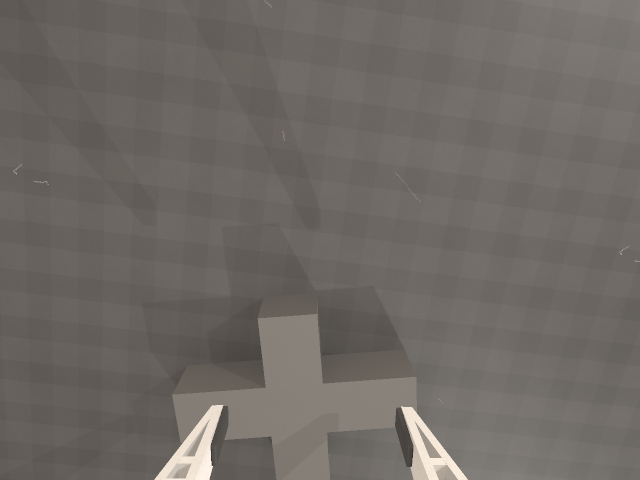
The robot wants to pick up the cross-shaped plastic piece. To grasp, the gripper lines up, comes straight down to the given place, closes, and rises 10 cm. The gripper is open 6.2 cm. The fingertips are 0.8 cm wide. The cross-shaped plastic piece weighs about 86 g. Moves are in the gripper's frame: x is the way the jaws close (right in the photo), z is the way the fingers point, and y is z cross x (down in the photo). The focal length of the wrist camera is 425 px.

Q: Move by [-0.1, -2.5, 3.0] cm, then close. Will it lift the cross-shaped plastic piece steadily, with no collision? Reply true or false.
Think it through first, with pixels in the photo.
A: Open fingertips: [236, 318] and [382, 320]
Their height above the table: 1.7 cm
Way in: clear.
The fingers overlap it by 0.6 cm from their tips.
Width at the pads: 2.4 cm
Once gripped, the pads press on it head-on.
Weight: about 86 g
Center of mass: [297, 394], 4.1 cm horizontally from the middle of where it's gripped
The pads can hold that.
Answer: true

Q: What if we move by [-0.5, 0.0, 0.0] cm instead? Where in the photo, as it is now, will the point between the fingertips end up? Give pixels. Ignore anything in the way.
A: [300, 415]

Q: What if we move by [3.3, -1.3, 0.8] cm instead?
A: [397, 371]

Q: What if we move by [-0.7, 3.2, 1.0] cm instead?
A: [293, 466]

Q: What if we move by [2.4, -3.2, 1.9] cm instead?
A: [374, 314]

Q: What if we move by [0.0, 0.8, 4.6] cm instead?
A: [312, 368]

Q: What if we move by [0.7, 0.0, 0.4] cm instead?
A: [330, 408]
